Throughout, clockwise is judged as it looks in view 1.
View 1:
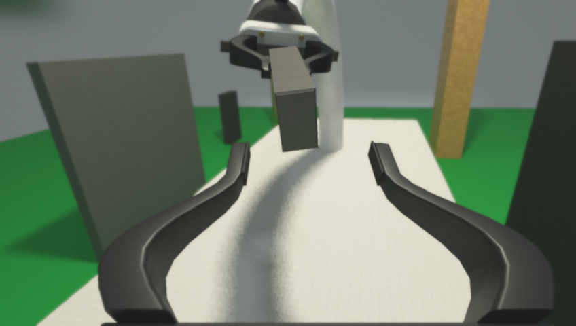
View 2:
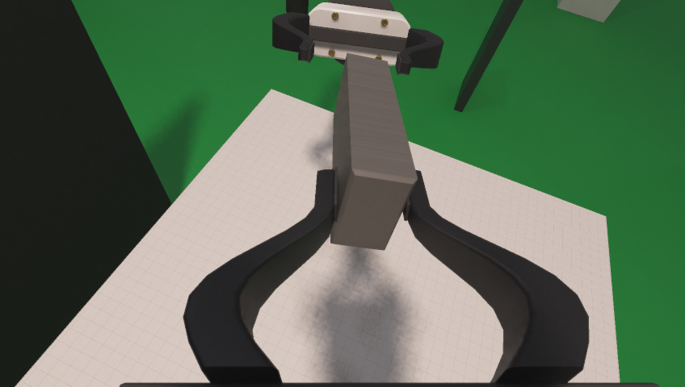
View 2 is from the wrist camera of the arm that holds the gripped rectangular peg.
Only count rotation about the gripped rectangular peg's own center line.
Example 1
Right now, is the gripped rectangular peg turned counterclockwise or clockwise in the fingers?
counterclockwise
